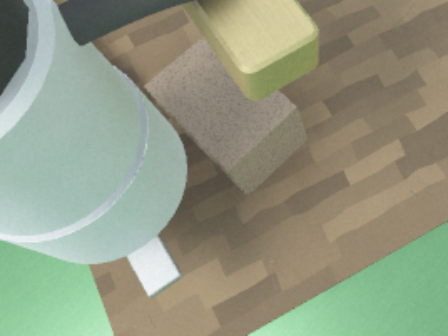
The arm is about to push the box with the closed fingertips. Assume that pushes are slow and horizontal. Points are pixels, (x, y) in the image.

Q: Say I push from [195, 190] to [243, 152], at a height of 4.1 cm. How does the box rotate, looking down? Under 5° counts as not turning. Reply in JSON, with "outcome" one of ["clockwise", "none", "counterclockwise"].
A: {"outcome": "counterclockwise"}

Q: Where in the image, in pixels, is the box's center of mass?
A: [230, 114]
